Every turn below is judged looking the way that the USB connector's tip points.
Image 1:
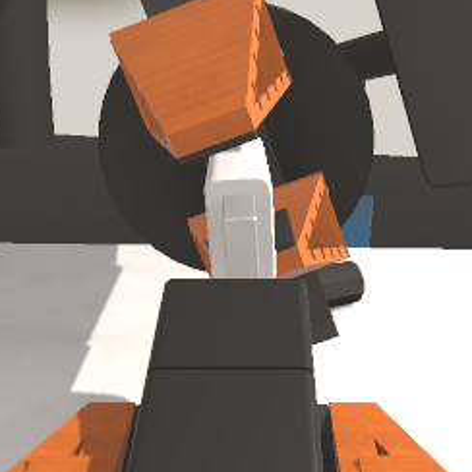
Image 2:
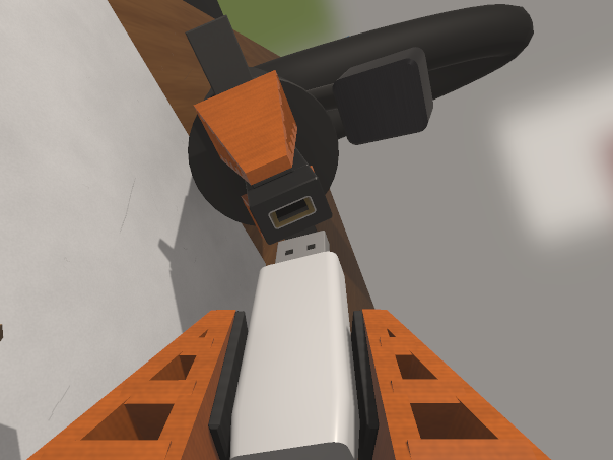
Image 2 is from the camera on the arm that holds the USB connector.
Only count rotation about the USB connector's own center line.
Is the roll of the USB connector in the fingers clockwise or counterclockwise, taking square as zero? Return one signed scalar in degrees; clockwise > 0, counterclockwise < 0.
-16.9

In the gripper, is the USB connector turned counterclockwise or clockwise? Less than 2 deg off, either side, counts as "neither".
Counterclockwise
